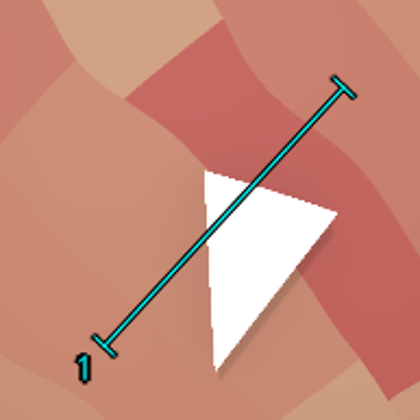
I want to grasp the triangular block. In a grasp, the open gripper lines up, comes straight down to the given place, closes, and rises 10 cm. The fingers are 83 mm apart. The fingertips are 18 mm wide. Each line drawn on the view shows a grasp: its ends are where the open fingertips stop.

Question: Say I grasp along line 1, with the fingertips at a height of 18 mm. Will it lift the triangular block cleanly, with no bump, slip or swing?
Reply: No
